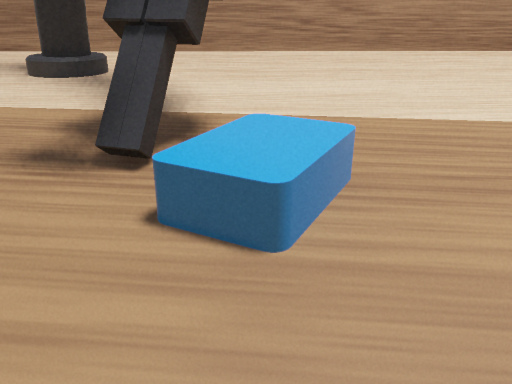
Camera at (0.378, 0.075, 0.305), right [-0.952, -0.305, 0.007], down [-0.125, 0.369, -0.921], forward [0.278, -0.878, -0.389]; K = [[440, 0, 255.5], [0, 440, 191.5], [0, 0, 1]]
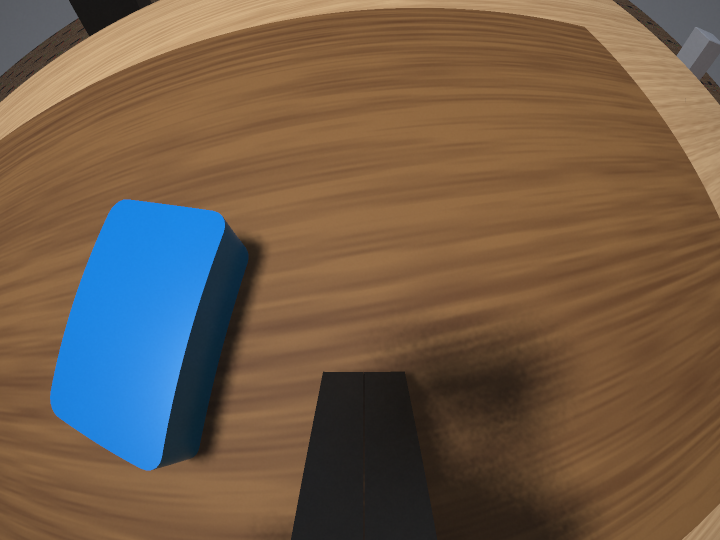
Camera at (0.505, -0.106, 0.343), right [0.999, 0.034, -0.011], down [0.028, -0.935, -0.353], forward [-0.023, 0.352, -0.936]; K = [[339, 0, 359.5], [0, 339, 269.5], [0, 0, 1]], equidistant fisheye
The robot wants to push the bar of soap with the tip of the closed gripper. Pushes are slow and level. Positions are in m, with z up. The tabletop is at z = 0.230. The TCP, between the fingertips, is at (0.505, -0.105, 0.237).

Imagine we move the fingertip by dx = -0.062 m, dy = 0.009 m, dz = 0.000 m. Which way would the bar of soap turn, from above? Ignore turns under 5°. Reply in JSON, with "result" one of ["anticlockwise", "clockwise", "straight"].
{"result": "straight"}

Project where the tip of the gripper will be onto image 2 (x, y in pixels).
(184, 347)
